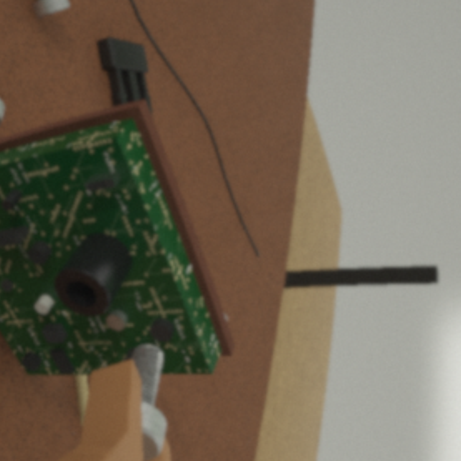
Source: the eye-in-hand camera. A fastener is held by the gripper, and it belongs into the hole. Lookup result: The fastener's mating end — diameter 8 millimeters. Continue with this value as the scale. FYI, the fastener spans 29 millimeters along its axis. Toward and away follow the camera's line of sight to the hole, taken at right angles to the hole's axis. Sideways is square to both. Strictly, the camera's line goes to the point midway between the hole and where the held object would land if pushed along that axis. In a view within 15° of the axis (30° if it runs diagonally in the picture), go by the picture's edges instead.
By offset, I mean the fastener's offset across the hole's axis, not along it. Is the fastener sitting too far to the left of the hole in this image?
No

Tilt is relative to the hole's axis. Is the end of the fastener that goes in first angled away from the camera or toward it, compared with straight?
away

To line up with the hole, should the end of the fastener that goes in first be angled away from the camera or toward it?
toward

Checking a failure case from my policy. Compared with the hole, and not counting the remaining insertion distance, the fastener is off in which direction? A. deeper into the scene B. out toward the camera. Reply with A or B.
A

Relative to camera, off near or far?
Far

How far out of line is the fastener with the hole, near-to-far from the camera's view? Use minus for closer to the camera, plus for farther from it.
+4.8 mm

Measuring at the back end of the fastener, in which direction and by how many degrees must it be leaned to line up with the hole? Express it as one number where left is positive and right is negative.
+9.1°
